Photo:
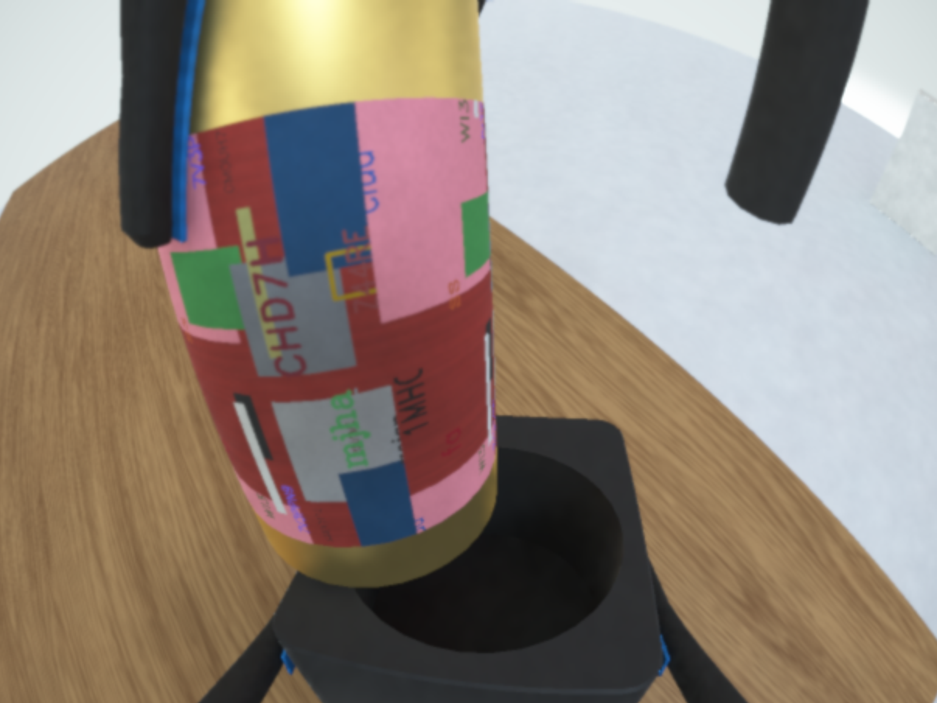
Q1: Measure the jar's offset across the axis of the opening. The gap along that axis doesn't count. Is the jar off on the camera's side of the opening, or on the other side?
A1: the other side
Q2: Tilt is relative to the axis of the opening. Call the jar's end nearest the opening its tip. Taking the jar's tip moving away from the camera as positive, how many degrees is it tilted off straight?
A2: 3°
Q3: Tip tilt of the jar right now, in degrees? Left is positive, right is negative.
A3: -2°
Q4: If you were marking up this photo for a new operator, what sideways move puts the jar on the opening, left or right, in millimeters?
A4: Right, 20.7 mm
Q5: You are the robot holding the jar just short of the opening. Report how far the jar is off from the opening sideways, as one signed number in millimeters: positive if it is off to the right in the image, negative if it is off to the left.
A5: -20.7 mm
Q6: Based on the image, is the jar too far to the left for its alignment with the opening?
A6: Yes
